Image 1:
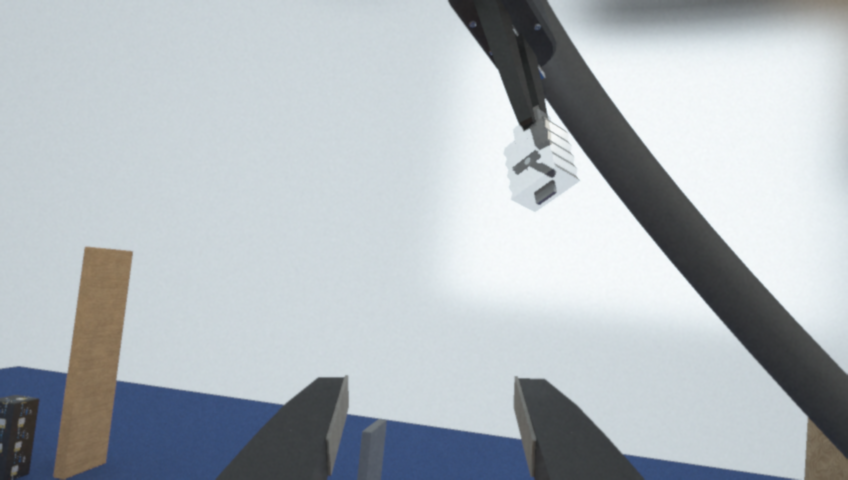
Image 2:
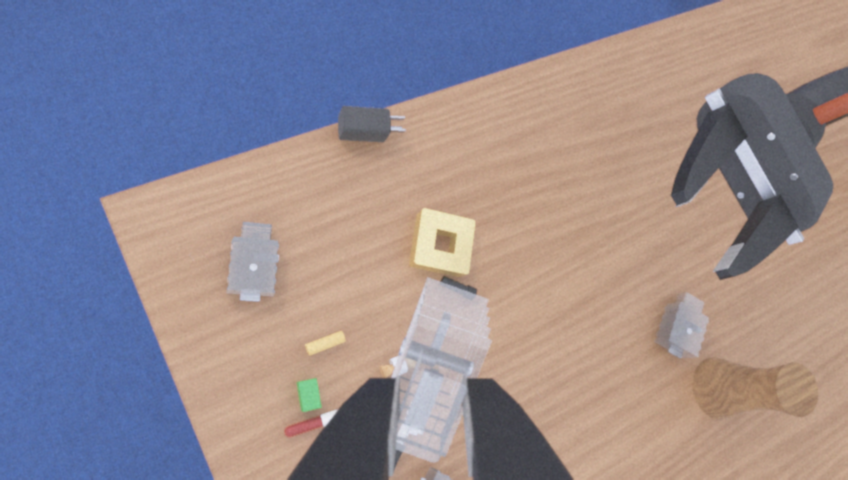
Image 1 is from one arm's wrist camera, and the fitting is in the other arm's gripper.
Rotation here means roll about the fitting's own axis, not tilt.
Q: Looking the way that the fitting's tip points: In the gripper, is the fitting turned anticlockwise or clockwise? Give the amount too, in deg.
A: Clockwise, 19.2 deg
